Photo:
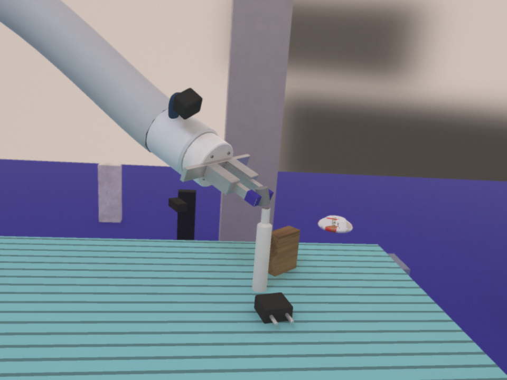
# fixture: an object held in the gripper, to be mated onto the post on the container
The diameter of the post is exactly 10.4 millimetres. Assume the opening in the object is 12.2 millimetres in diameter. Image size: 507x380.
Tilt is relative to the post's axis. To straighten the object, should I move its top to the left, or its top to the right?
Top to the right
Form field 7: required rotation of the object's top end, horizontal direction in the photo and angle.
Right, 12°
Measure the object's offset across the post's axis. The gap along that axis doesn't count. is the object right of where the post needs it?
no
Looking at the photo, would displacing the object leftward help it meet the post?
No
